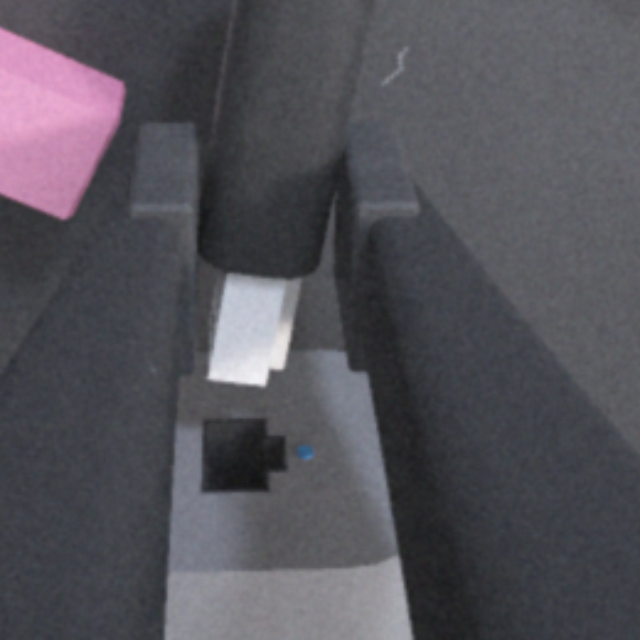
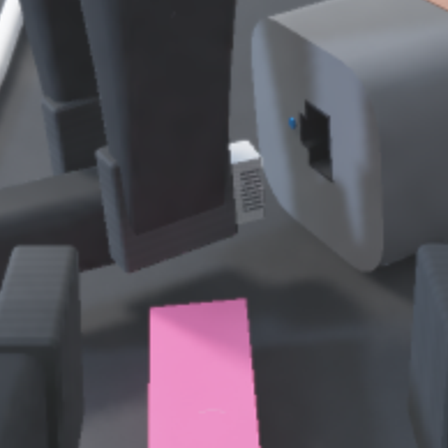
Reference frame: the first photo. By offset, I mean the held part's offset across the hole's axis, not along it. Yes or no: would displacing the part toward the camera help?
Yes
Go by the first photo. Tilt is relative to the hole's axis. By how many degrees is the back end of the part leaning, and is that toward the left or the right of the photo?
9°, toward the right.
